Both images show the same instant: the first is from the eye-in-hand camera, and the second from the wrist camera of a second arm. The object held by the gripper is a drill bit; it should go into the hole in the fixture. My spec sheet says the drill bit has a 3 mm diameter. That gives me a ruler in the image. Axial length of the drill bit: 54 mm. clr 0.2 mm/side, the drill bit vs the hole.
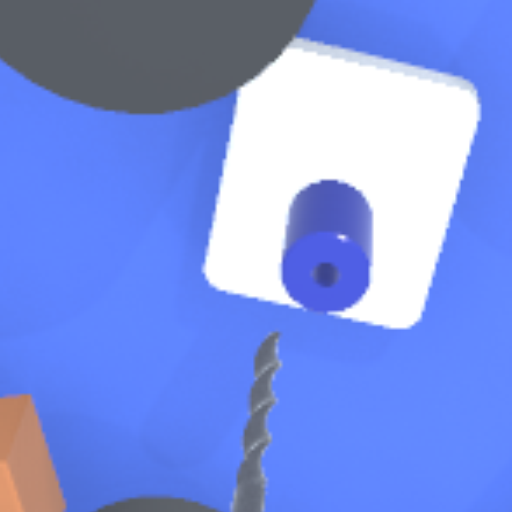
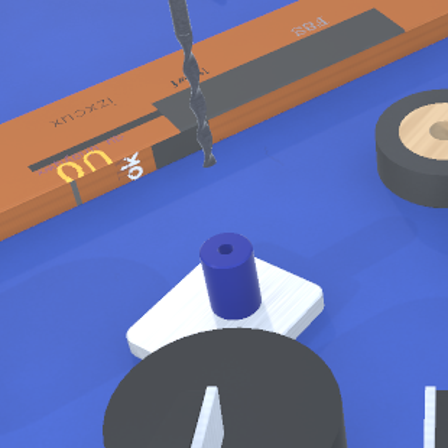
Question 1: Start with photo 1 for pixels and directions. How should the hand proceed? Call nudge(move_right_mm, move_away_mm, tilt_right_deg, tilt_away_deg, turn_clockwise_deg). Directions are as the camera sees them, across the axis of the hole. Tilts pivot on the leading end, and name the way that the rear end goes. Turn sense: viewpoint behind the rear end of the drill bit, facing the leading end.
nudge(5.6, 6.5, 0, 0, 0)
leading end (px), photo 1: (271, 341)
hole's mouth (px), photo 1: (325, 274)
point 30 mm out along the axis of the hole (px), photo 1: (315, 394)
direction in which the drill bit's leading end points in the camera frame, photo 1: [0.00, -0.60, 0.80]
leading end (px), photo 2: (209, 164)
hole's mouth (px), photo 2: (225, 249)
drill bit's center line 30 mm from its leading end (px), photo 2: (183, 31)
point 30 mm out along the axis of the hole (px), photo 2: (203, 139)
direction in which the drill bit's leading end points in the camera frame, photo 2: [0.01, 0.65, 0.76]
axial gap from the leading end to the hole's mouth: 30.2 mm
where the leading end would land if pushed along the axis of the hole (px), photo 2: (231, 275)
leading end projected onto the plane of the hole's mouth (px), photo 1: (287, 224)

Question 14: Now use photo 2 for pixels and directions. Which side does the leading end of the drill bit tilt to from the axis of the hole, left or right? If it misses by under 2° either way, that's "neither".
neither

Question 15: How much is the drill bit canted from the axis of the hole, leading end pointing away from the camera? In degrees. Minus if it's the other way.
0.0
